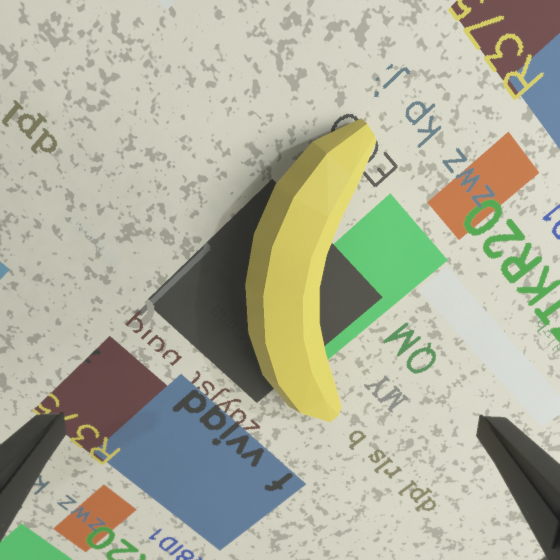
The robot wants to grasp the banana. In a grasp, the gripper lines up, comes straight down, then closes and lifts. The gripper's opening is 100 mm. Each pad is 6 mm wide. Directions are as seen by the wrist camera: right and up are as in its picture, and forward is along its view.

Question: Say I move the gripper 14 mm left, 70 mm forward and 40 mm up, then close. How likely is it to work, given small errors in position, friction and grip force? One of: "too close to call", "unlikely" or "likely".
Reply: likely

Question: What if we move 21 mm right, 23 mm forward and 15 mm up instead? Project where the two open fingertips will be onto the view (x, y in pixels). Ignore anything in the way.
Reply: (172, 347) and (513, 350)

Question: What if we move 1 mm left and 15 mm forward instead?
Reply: (88, 406) and (452, 408)
